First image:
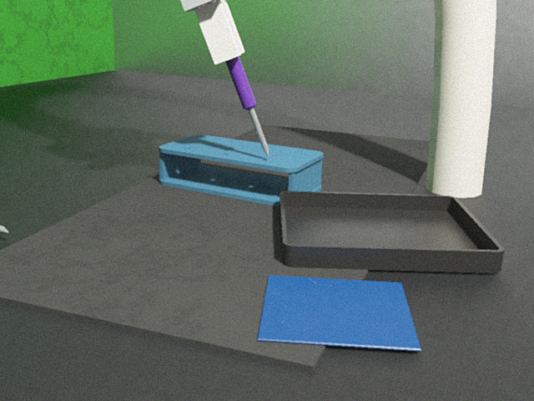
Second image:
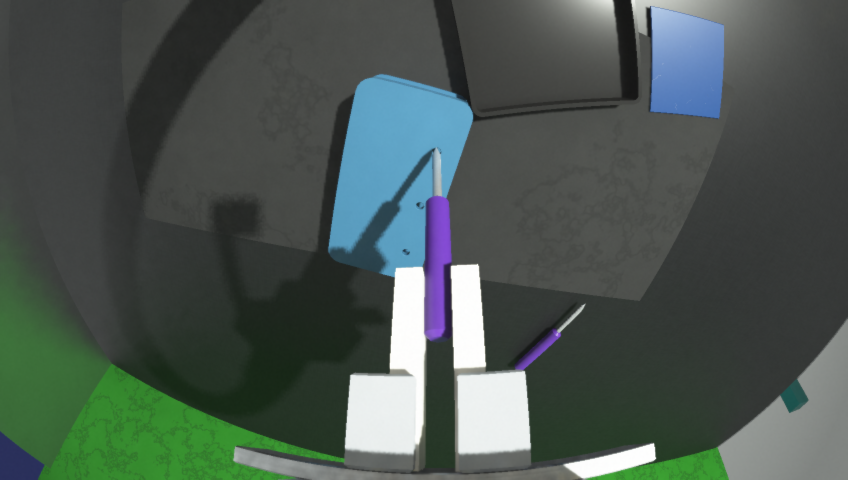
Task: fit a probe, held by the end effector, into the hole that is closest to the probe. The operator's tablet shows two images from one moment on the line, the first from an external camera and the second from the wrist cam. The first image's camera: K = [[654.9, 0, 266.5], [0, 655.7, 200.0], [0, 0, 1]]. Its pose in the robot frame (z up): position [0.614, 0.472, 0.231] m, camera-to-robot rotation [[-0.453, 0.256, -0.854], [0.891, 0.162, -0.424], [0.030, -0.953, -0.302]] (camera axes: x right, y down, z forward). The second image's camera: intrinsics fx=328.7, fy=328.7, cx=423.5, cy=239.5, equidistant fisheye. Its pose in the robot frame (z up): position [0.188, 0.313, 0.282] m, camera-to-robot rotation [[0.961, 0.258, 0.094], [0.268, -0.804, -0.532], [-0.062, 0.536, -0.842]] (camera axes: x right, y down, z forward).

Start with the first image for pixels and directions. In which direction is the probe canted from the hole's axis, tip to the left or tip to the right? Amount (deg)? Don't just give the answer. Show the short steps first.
Tip at [268, 156]
50 mm back along its center line: [244, 91]
If it were straight, that would be at [270, 87]
The difference has a component of 26.4 px to the left
At about 1.41 px/mm, that's 26.4 / 1.41 = 18.7 mm
Its tail end leans asin(18.7 / 50) = 22° that way, so its tip points to the right
Answer: 22° right

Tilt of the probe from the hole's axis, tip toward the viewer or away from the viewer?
Toward

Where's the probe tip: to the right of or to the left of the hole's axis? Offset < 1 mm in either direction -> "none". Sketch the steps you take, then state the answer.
Tip at [268, 156], hole at [264, 159]
Gap along the axis ≈ 2.7 mm
Pushed straight in, it lands at [268, 160]
Its miss has a component of 4.2 px to the right
Scale that way ≈ 1.37 px/mm
Offset = 4.2 / 1.37 = 3.1 mm
Answer: Right

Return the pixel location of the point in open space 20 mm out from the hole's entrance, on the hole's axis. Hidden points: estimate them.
[265, 132]

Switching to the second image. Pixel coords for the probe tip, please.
[436, 147]

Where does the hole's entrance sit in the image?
[436, 151]

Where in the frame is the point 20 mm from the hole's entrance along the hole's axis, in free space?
[435, 164]

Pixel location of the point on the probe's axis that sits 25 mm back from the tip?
[436, 181]

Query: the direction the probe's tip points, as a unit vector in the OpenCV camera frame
[0.01, -0.81, 0.58]

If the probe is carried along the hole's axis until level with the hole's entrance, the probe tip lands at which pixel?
[436, 146]

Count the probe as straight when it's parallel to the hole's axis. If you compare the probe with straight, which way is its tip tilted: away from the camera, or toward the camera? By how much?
Toward the camera, 22 degrees

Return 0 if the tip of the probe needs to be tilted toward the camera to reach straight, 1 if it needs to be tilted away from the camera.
1
